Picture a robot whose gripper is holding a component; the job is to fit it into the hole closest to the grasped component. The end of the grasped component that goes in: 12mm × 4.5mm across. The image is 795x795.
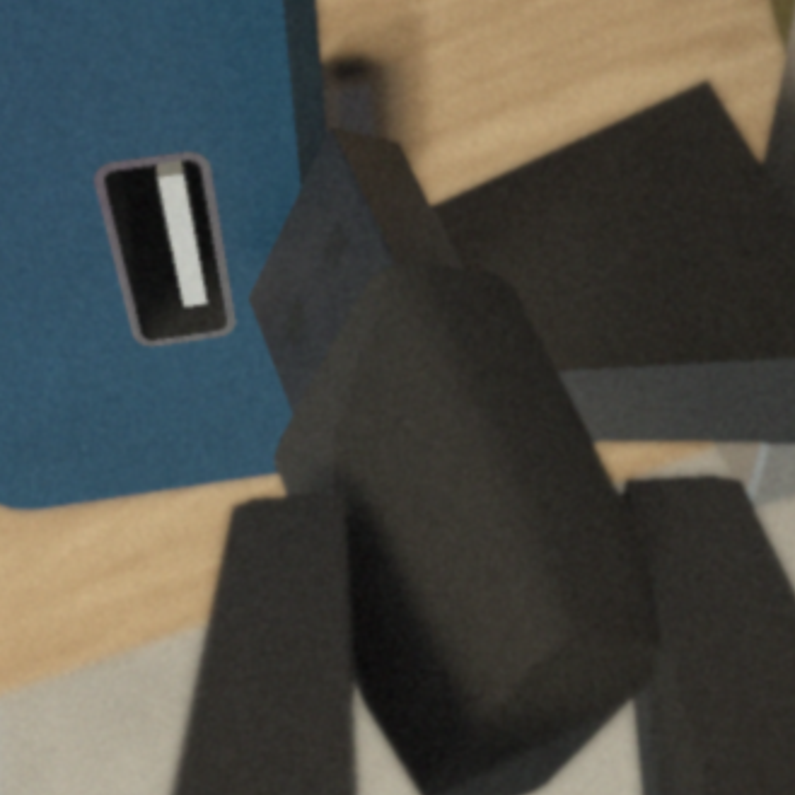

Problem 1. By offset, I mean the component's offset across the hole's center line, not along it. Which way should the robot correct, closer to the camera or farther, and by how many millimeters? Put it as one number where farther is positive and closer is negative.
+2 mm
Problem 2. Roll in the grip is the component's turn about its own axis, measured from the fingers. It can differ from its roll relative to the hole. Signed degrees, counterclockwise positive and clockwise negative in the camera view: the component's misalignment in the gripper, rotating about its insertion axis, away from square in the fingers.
-29°
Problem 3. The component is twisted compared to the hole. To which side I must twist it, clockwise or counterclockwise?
Counterclockwise
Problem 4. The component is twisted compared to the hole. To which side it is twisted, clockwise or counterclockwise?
Clockwise
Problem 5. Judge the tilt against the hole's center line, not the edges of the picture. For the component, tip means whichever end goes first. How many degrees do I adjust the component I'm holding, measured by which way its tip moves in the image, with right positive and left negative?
8°
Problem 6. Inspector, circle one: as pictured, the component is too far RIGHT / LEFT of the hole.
Right
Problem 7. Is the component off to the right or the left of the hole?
It's off to the right.
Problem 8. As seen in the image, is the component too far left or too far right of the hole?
Too far right
